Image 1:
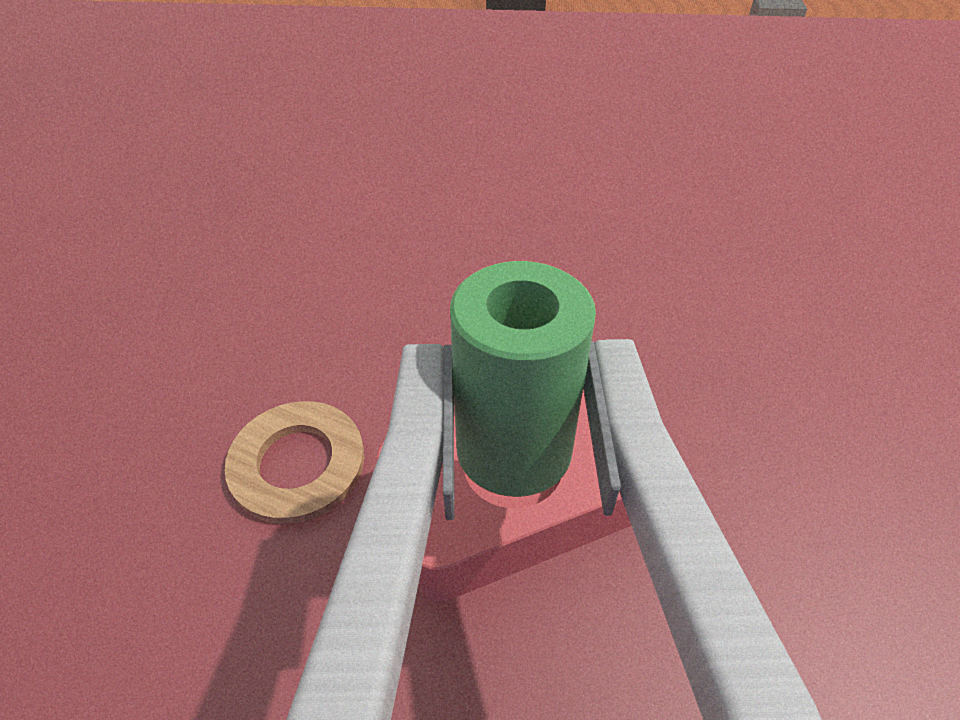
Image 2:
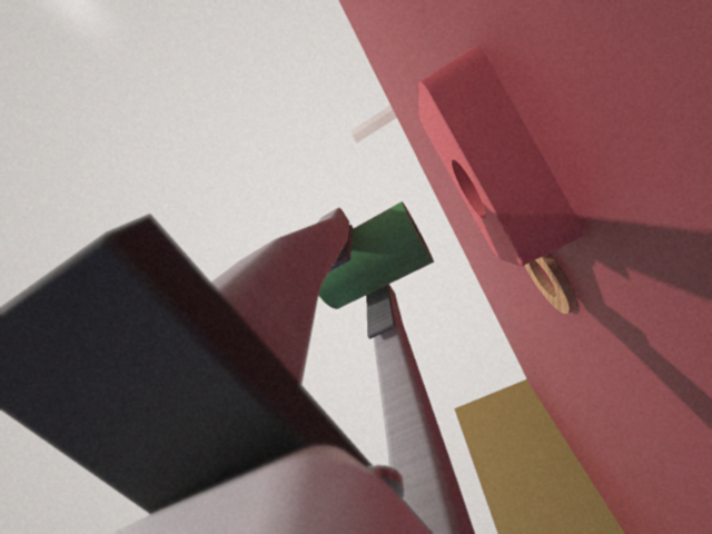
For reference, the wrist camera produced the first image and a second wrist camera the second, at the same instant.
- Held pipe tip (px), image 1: (514, 446)
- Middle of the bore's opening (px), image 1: (513, 463)
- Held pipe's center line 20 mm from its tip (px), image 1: (517, 394)
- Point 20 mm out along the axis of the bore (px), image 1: (515, 423)
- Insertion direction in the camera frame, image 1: [0.00, 0.65, 0.76]
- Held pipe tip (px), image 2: (418, 231)
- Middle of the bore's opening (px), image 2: (468, 189)
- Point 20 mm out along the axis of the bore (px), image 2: (426, 212)
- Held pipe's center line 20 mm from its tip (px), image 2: (376, 253)
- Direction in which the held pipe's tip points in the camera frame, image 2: [0.86, -0.45, -0.25]
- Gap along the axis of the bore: 27.1 mm
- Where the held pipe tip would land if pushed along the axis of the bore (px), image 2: (478, 198)
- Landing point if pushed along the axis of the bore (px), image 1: (510, 499)
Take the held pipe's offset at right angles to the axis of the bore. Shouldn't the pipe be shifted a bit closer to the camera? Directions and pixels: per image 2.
No
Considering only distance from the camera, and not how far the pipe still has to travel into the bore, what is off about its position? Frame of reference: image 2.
It is too close to the camera
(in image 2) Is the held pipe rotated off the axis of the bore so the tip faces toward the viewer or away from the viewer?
Toward
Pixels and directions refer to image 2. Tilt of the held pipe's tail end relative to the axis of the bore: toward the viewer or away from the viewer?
Away
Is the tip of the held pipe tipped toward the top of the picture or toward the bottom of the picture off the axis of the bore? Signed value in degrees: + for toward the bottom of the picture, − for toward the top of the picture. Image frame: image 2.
1
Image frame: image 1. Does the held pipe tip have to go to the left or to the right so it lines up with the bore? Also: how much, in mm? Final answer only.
0.0 mm
